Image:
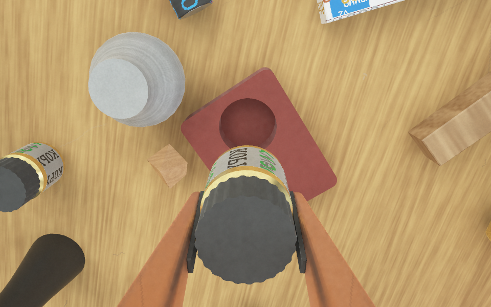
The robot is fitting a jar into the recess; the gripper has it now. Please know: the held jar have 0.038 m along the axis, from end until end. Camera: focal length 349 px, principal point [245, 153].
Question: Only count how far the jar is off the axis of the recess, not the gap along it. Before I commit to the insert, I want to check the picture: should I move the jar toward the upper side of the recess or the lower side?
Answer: Move it toward the upper side in the picture.
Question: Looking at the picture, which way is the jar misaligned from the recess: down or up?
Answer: Down
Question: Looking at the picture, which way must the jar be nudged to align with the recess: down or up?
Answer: Up
